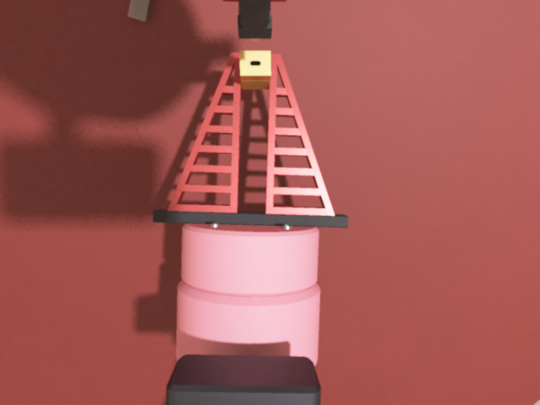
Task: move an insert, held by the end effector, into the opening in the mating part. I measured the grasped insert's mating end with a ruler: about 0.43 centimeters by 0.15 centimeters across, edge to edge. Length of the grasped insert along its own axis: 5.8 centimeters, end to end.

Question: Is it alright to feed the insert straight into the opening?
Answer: Yes. It's lined up and straight, so slide it straight in.
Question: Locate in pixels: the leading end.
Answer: (255, 39)
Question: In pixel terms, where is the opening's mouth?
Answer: (255, 63)
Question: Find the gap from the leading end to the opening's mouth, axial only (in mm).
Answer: 28
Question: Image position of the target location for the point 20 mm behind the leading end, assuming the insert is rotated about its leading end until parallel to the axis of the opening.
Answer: (254, 17)
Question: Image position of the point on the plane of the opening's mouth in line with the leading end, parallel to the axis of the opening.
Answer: (255, 63)
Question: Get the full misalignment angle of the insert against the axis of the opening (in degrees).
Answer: 0
